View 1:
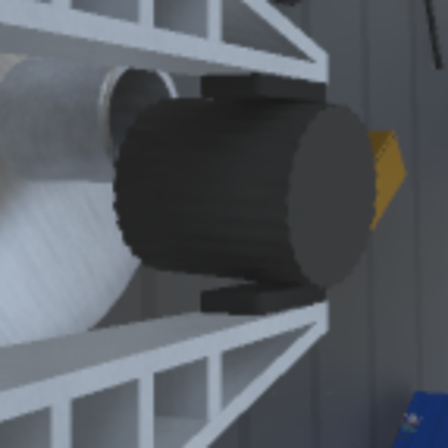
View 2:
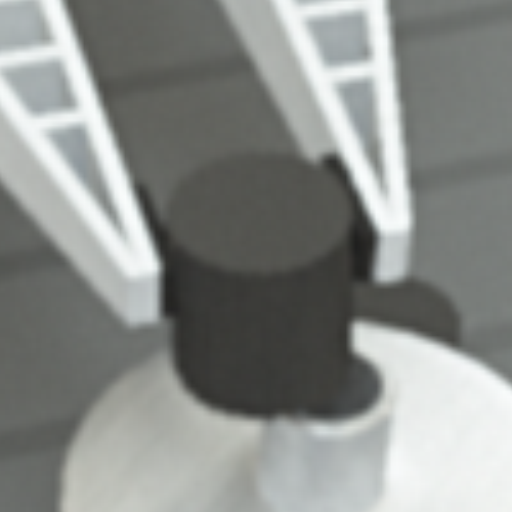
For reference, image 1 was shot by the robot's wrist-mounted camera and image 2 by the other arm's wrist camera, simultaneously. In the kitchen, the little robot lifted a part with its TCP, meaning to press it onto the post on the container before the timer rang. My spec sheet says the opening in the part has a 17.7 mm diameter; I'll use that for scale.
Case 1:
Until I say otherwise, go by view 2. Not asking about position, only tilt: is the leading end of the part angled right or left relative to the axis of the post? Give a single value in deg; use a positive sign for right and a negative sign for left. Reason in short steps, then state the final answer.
Leading end at [262, 357]
20 mm back along its center line: [259, 233]
If it were straight, that would be at [269, 233]
The difference has a component of 10.1 px left
At about 8.71 px/mm, that's 10.1 / 8.71 = 1.2 mm
Its back end leans asin(1.2 / 20) = 3° that way, so its leading end points right
Answer: 3
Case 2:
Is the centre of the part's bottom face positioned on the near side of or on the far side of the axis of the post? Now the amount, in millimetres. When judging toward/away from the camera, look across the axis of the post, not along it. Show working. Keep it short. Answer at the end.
View 2: leading end at [262, 357], post at [329, 383]
View 1: leading end at [170, 184], post at [143, 117]
Let g be the gap along the axis, d the offset away from view 2's camera, and s the offset to the right in view 2
s ≈ -8.3 mm
In view 2 it looks 2.3 mm out along the axis: 0.72 g + 0.7 d + 0.01 s = 2.3
In view 1 it looks 3.0 mm out along the axis: 0.8 g - 0.56 d + 0.24 s = 3.0
Solving: g = 5.0 mm, d = -1.8 mm
Answer: 1.8 mm to the near side
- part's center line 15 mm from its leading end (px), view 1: [273, 191]
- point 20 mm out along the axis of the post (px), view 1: [279, 115]
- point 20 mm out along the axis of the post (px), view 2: [339, 261]
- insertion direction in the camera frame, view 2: [0.03, 0.73, 0.69]
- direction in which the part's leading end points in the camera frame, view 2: [0.09, 0.73, 0.68]
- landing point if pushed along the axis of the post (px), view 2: [260, 387]
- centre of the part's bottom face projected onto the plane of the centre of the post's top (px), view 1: [136, 183]
